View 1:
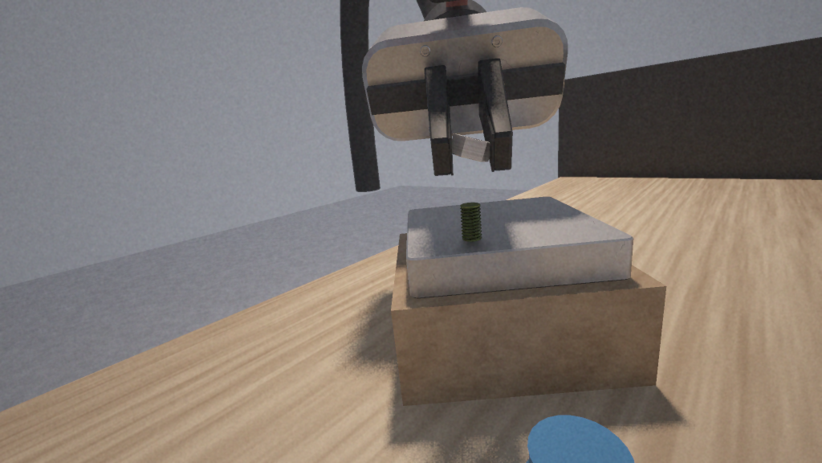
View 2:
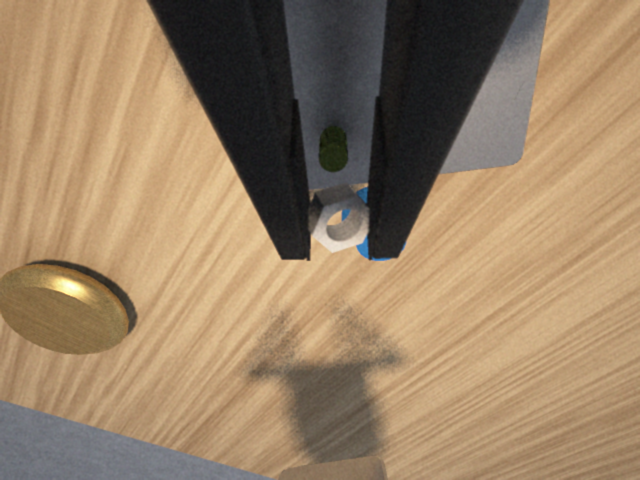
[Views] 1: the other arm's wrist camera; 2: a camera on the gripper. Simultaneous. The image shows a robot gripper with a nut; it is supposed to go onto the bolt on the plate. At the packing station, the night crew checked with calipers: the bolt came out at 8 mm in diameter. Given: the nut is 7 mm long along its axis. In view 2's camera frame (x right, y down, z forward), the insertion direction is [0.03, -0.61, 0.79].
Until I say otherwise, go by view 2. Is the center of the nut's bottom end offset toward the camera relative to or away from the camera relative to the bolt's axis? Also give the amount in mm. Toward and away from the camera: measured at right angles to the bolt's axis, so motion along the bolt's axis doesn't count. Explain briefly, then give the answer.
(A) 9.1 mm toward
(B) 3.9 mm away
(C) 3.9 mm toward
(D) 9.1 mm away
View 2: leading end at [334, 209], bolt at [333, 159]
View 1: leading end at [468, 157], bolt at [470, 204]
Let g be the gap along the axis, d the offset away from view 2's camera, and s the offset to the right in view 2
s ≈ 0.3 mm
In view 2 it looks 11.4 mm out along the axis: 0.44 g + 0.9 d = 11.4
In view 1 it looks 16.8 mm out along the axis: 0.98 g - 0.21 d = 16.8
Solving: g = 18.0 mm, d = 3.9 mm
=> B
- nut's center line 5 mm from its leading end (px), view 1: [472, 143]
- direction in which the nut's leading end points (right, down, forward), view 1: [-0.23, 0.92, 0.31]
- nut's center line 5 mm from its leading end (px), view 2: [341, 221]
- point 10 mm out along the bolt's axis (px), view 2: [333, 178]
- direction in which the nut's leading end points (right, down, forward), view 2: [-0.30, -0.57, 0.76]
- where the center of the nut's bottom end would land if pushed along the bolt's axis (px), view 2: [334, 173]
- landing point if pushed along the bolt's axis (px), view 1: [471, 206]
